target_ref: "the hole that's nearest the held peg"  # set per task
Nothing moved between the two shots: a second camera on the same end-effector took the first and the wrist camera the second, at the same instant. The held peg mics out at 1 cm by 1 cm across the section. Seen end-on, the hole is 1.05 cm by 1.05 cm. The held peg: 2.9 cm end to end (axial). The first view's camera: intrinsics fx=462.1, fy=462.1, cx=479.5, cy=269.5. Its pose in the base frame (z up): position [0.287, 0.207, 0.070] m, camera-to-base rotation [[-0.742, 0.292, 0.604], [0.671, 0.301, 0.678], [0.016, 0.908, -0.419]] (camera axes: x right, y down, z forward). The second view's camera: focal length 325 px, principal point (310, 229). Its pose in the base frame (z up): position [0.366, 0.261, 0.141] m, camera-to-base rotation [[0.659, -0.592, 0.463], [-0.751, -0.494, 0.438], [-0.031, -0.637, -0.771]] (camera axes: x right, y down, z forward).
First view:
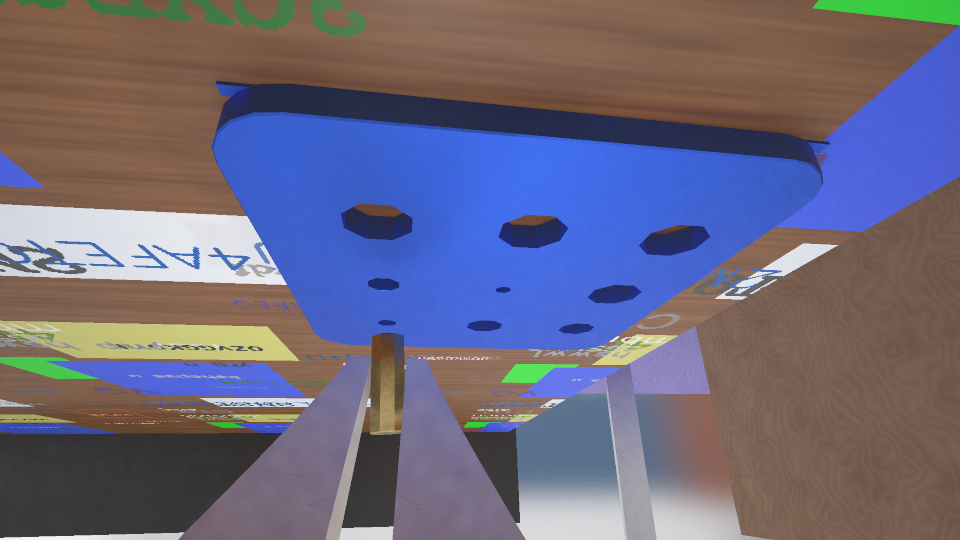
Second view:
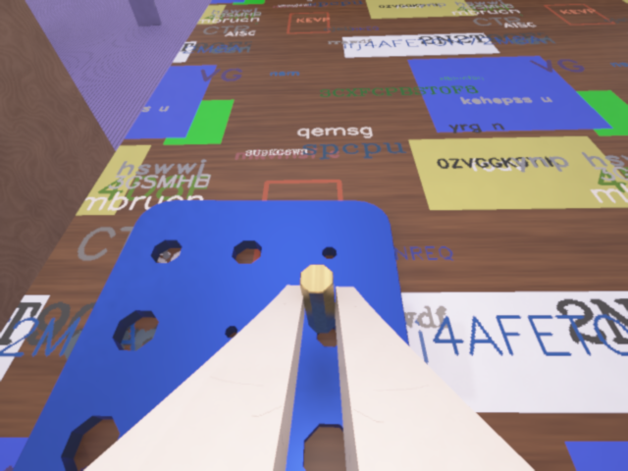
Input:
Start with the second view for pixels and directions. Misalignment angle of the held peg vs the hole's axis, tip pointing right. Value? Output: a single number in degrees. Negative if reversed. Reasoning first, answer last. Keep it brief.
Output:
Tip at (322, 320)
20 mm back along its center line: (318, 293)
If it were straight, that would be at (322, 294)
The difference has a component of 3.6 px left
At about 3.12 px/mm, that's 3.6 / 3.12 = 1.2 mm
Its tail end leans asin(1.2 / 20) = 3° that way, so its tip points right
Final answer: 3

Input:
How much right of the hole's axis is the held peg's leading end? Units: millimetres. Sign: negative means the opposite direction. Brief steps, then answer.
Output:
Tip at (322, 320), hole at (329, 333)
Gap along the axis ≈ 19.1 mm
Pushed straight in, it lands at (322, 340)
Its miss has a component of 7.0 px left
Scale that way ≈ 2.41 px/mm
Offset = 7.0 / 2.41 = 2.9 mm
Final answer: -2.9

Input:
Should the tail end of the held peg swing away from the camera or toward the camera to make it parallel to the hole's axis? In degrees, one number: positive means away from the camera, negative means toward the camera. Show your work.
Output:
Tip at (322, 320)
20 mm back along its center line: (318, 293)
If it were straight, that would be at (322, 294)
The difference has a component of 1.1 px away from the camera
At about 2.8 px/mm, that's 1.1 / 2.8 = 0.4 mm
Its tail end leans asin(0.4 / 20) = 1° that way, so its tip points toward the camera
Final answer: -1

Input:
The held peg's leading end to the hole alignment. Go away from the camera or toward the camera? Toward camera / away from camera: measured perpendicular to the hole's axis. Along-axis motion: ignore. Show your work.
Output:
The second view: tip at (322, 320), hole at (329, 333)
The first view: tip at (388, 337), hole at (383, 284)
Let g be the gap along the axis, d the offset away from the second view's camera, and s the offset to the right in the second view
s ≈ -2.9 mm
In the second view it looks 4.6 mm out along the axis: 0.37 g + 0.93 d + 0.03 s = 4.6
In the first view it looks 16.5 mm out along the axis: 0.92 g + 0.38 d + 0.02 s = 16.5
Solving: g = 19.0 mm, d = -2.5 mm
Final answer: Away

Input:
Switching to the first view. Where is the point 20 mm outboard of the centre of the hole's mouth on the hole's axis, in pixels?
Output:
(379, 341)

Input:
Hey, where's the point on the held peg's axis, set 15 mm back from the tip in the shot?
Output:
(387, 384)

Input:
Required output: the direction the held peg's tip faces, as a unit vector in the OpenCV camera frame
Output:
[-0.07, -0.92, 0.39]

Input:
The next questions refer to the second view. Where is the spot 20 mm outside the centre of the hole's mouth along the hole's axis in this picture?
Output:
(330, 312)

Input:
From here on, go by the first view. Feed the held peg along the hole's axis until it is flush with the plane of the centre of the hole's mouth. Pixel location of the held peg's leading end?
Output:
(392, 282)

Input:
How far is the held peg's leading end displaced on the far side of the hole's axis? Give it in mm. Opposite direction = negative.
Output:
-2.8

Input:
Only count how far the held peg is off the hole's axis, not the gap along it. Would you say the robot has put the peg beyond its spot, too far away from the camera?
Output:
No

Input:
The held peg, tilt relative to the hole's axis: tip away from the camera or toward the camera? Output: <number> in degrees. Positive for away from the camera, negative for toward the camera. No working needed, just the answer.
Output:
-1

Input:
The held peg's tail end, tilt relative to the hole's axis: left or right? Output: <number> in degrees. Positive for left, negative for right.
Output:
-3

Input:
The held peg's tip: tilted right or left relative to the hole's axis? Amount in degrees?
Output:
3° left
